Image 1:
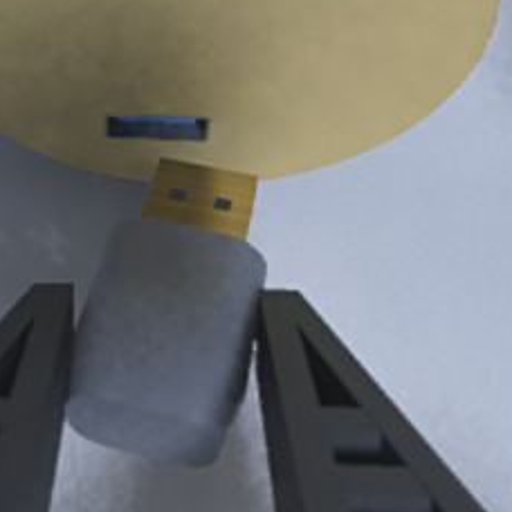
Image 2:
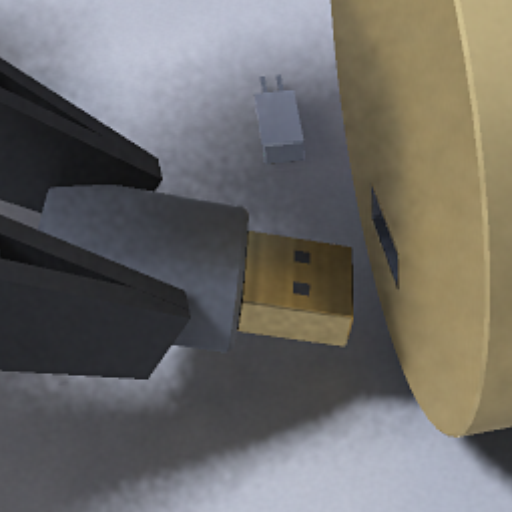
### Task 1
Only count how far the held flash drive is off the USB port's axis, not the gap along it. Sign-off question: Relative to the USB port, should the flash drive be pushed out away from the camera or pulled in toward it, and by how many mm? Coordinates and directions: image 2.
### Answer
Out away from the camera, 3 mm
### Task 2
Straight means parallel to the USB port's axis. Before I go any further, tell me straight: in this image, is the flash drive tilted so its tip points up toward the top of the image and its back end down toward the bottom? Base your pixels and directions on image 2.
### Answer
No
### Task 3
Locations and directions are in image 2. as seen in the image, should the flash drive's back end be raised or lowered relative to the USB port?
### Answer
it should be lowered.
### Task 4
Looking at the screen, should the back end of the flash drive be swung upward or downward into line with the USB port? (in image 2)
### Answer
downward
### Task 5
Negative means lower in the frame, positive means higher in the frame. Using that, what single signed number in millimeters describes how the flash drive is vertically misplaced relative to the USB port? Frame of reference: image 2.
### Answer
-6 mm
